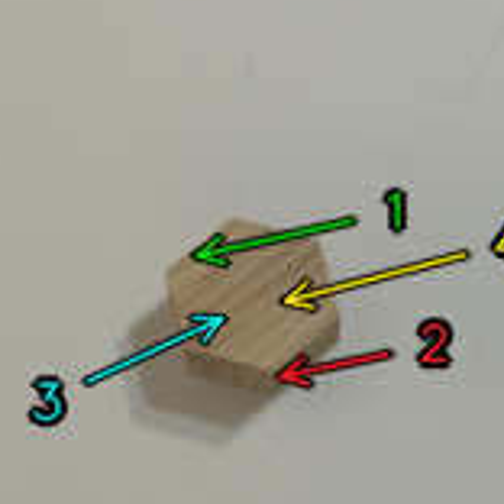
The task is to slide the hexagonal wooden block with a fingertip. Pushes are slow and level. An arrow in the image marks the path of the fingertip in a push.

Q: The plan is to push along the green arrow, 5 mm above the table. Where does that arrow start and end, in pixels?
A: From (353, 220) to (197, 255)

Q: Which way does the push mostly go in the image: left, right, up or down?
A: left

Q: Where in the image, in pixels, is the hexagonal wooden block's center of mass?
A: (253, 306)

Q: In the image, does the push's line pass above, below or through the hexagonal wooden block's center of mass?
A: Above it

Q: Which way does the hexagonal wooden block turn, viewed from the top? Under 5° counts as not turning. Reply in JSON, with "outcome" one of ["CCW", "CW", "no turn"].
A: {"outcome": "CCW"}
